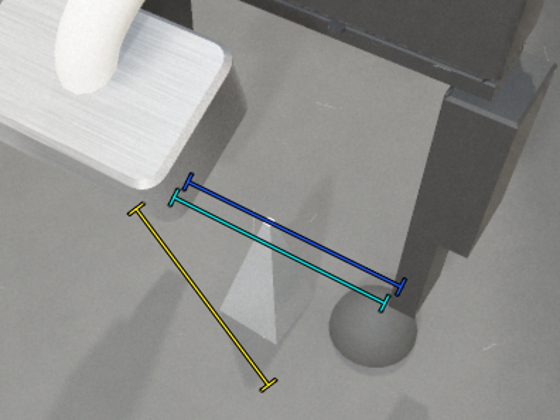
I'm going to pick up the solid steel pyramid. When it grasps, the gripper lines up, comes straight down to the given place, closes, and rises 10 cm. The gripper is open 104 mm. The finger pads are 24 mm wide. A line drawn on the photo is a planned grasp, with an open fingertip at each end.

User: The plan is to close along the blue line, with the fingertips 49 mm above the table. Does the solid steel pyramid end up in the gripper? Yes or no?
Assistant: Yes
